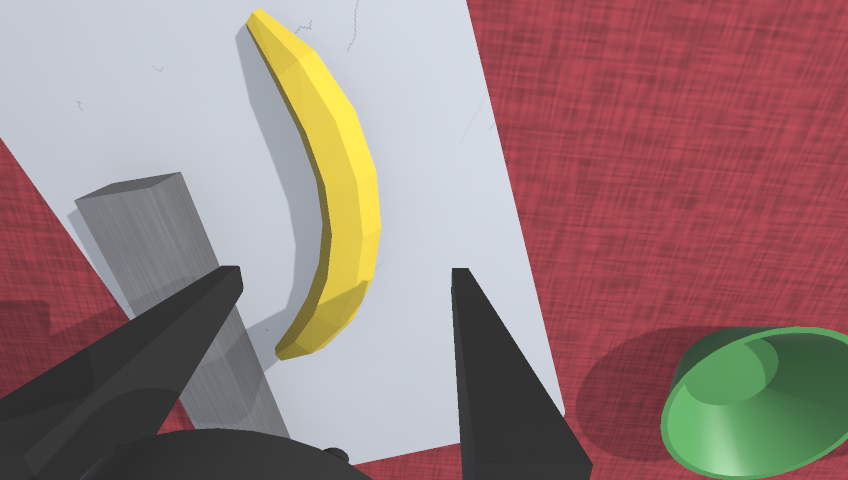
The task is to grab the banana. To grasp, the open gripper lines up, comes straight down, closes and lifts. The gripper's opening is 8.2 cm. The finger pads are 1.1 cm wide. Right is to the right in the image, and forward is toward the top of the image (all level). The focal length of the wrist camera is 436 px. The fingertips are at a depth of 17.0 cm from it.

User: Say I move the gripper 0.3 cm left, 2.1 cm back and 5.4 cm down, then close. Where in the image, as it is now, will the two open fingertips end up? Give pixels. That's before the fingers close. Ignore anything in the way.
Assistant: [284, 260] and [441, 262]

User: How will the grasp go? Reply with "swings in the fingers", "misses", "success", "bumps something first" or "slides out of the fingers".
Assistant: success

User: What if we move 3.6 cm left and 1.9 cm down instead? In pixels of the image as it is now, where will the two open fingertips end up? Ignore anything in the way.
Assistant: [176, 254] and [366, 256]

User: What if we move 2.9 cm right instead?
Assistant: [316, 277] and [526, 279]

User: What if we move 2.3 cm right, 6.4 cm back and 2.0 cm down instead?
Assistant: [325, 369] and [492, 371]

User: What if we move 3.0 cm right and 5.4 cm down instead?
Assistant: [343, 224] and [506, 226]
